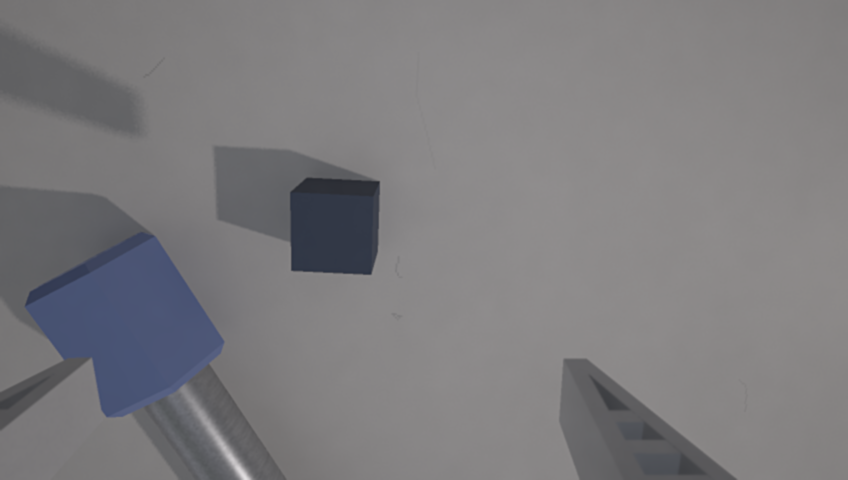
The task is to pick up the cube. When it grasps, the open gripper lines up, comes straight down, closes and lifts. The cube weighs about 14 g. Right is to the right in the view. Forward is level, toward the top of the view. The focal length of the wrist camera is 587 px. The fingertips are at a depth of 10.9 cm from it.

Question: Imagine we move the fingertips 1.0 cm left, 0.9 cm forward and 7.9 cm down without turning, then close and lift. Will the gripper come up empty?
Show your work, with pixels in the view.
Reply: Open fingertips: (199, 229) and (476, 229)
Their height above the table: 1.9 cm
Way in: clear.
The fingers overlap it by 0.6 cm from their tips.
Width at the pads: 2.4 cm
Once gripped, the pads press on it head-on.
Weight: about 14 g
Center of mass: (337, 224), 0.0 cm horizontally from the middle of where it's gripped
The pads can hold that.
Answer: No.

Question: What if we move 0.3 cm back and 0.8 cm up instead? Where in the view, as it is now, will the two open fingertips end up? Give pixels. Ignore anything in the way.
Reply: (76, 427) and (569, 428)

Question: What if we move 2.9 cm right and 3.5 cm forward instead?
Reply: (234, 207) and (745, 206)

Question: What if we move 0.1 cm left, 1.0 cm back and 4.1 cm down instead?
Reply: (185, 342) and (520, 342)

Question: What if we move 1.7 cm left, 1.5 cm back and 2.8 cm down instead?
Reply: (101, 385) and (460, 385)

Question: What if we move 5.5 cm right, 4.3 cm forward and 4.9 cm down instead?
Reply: (402, 128) and (755, 128)
